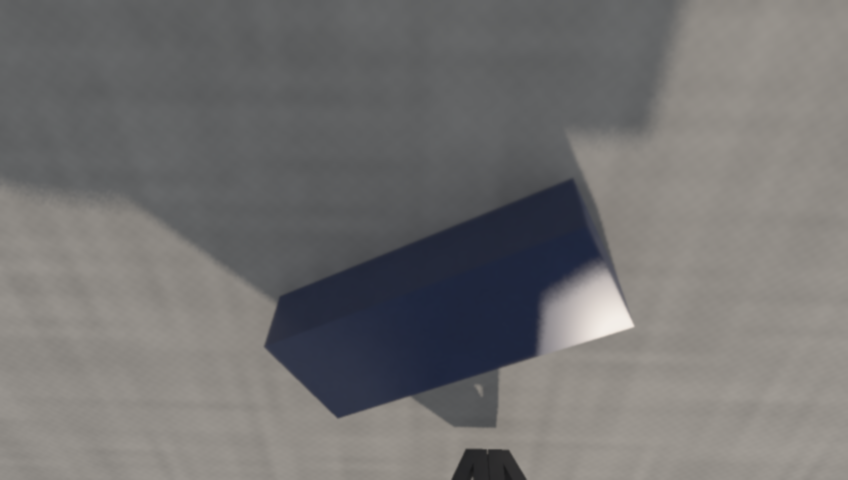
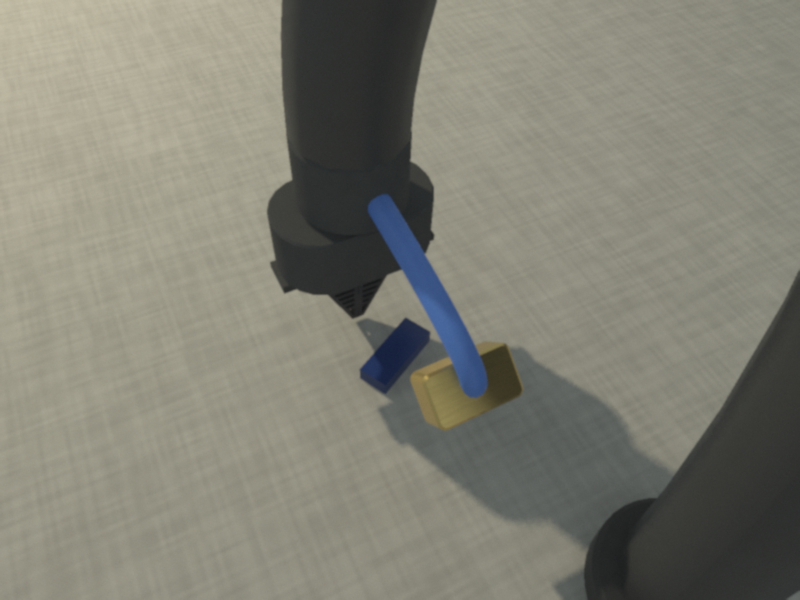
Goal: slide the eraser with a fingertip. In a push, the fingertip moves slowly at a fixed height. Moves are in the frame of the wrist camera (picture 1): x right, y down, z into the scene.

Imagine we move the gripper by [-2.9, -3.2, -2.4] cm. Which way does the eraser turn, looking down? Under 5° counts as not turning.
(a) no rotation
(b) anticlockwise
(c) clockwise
c

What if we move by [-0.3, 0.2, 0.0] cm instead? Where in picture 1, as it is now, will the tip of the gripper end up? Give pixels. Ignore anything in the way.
[473, 465]
